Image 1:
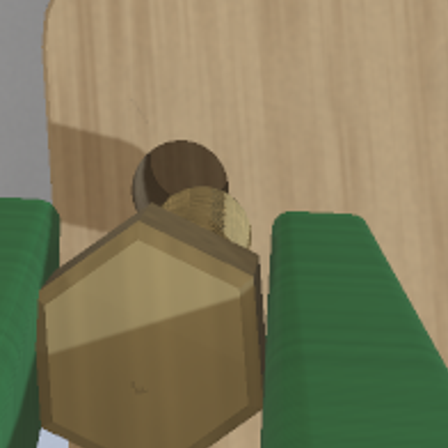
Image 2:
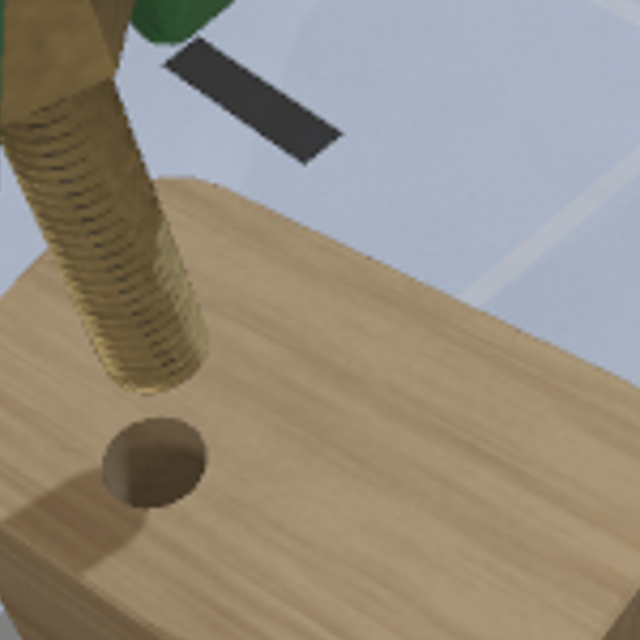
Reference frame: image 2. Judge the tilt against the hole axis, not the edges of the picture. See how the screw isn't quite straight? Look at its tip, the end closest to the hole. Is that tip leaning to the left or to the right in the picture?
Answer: Right

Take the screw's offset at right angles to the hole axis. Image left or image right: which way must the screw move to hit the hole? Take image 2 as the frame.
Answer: Image left

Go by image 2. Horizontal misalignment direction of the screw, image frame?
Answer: right
